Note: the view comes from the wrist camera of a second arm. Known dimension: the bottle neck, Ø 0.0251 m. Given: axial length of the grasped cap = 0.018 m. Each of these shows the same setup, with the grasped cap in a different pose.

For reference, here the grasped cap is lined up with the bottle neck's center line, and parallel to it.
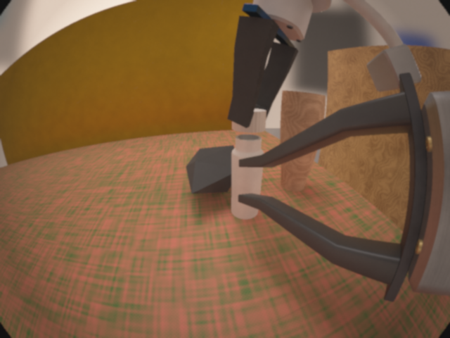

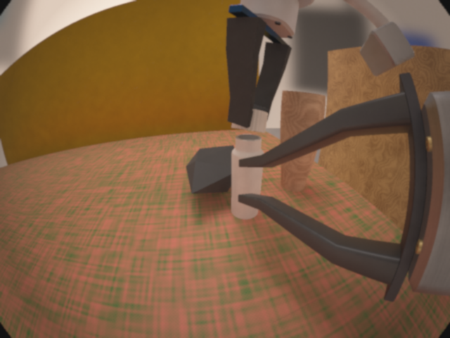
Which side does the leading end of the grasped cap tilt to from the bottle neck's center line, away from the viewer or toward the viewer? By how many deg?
toward, 13°
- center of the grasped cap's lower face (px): [248, 130]
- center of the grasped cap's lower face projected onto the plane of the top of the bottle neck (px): [248, 137]

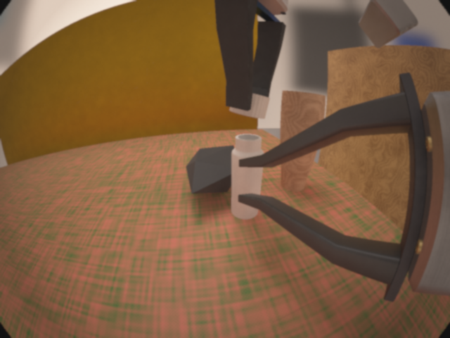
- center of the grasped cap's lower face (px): [247, 113]
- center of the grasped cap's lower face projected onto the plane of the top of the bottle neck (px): [246, 139]

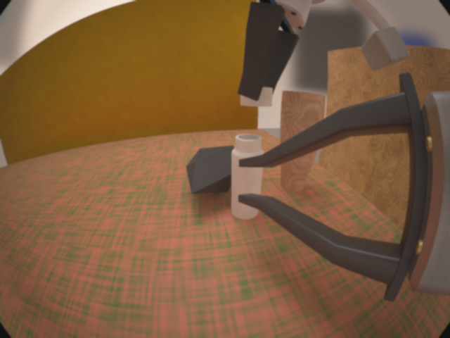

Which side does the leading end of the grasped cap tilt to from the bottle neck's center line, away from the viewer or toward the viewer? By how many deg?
0°
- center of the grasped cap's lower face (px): [256, 105]
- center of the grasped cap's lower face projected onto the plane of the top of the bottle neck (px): [255, 133]

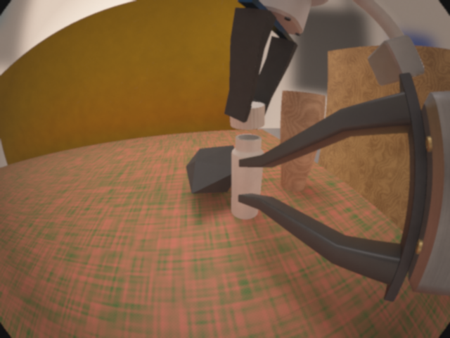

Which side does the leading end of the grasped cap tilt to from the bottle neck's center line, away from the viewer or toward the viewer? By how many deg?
away, 8°
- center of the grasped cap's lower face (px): [247, 124]
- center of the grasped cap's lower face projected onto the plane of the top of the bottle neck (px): [247, 137]

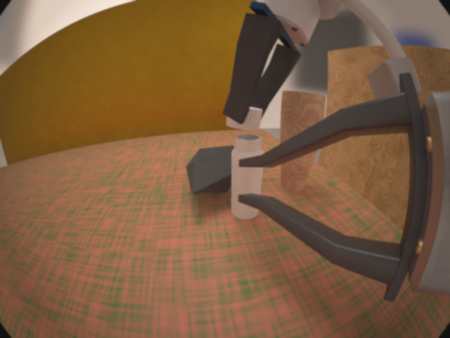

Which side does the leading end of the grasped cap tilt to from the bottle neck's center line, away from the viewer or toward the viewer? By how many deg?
toward, 1°
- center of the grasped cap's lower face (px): [242, 126]
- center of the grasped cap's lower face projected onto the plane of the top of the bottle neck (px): [242, 136]

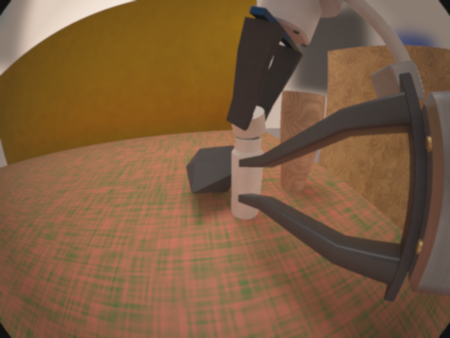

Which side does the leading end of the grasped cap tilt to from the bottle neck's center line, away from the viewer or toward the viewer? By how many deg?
away, 19°
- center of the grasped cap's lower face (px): [249, 129]
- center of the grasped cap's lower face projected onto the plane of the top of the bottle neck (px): [249, 136]

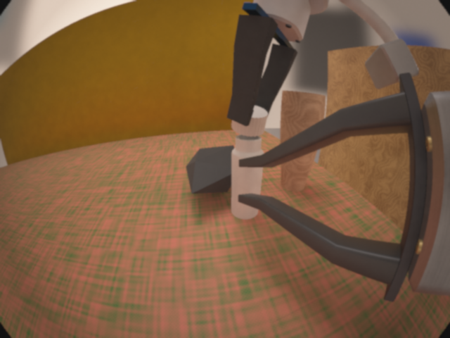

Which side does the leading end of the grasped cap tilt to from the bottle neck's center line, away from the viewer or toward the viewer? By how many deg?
away, 16°
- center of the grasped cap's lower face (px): [247, 127]
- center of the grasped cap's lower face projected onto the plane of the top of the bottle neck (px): [247, 136]
